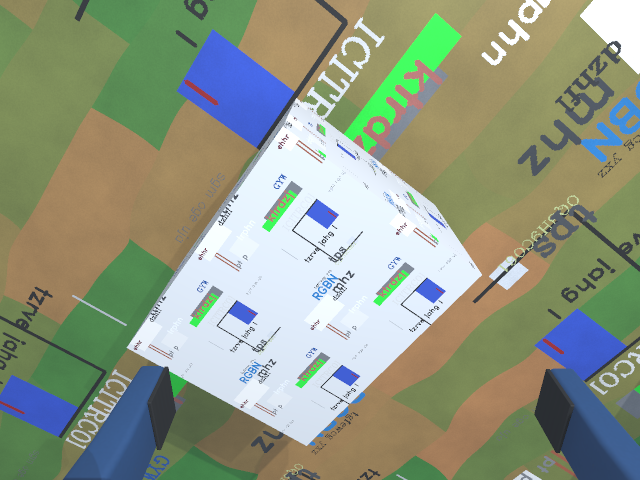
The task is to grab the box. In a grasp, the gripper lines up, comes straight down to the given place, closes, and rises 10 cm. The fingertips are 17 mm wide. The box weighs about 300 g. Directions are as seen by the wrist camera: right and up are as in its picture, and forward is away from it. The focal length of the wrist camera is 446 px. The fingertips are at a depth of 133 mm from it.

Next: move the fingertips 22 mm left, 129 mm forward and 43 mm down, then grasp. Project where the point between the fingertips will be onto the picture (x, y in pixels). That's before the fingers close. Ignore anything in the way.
[301, 389]

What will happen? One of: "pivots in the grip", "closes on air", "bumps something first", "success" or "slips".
slips

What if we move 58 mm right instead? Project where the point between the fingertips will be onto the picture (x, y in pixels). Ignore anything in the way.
[549, 390]

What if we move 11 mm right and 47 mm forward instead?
[373, 351]

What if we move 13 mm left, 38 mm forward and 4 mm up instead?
[314, 347]

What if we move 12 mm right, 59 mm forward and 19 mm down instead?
[373, 387]

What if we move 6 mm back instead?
[357, 398]

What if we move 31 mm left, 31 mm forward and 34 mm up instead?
[263, 268]

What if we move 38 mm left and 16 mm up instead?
[226, 337]
